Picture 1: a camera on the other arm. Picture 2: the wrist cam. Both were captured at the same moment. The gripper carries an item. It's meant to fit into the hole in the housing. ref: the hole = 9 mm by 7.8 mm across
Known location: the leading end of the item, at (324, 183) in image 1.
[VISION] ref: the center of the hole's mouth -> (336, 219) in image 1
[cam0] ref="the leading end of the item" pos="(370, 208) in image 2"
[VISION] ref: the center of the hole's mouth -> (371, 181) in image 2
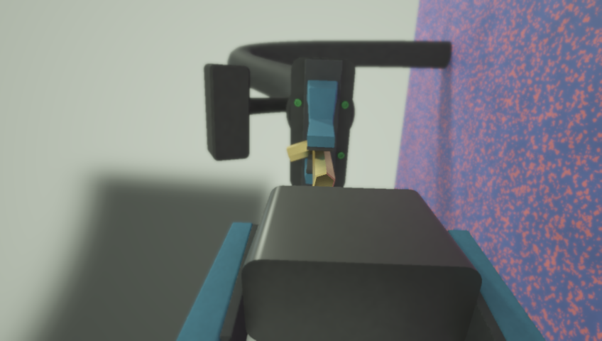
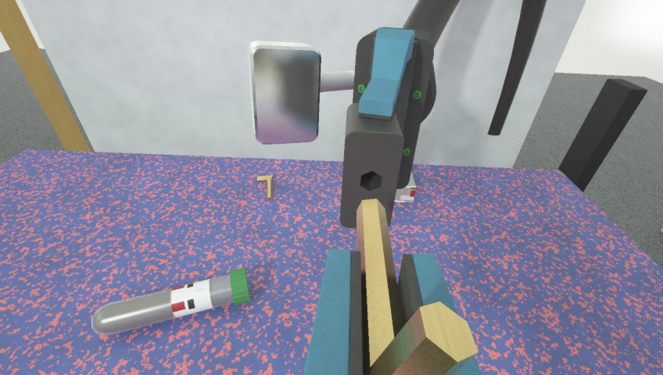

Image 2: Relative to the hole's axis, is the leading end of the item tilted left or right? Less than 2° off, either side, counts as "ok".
ok
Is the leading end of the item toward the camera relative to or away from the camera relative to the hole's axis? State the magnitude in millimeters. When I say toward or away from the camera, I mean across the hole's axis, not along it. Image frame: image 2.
Toward, 3.6 mm
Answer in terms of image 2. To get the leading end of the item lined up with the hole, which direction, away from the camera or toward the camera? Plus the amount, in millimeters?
Away, 3.6 mm
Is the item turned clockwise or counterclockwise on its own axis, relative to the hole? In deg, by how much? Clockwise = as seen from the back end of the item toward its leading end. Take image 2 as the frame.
Clockwise, 19.1°
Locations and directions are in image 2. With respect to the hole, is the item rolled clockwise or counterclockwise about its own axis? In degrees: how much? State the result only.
Clockwise, 19.1°
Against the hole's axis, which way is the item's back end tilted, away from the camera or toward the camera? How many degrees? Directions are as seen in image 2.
Toward, 1.1°
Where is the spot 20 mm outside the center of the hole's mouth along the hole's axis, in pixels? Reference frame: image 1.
(333, 190)
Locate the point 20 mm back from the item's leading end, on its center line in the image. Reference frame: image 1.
(322, 164)
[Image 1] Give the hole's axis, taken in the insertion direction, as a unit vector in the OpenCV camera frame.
[-0.03, 0.35, -0.94]
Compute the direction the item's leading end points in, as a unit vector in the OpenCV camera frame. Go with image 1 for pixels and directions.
[-0.01, 0.35, -0.94]
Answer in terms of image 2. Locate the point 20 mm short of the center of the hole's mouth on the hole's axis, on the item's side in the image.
(373, 213)
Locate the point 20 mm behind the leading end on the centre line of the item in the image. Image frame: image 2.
(374, 254)
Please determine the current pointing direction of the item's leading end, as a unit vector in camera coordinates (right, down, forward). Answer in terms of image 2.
[0.03, -0.50, 0.87]
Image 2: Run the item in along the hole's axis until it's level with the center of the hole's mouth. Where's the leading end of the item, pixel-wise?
(367, 173)
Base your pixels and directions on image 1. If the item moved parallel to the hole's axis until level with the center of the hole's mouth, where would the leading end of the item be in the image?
(325, 214)
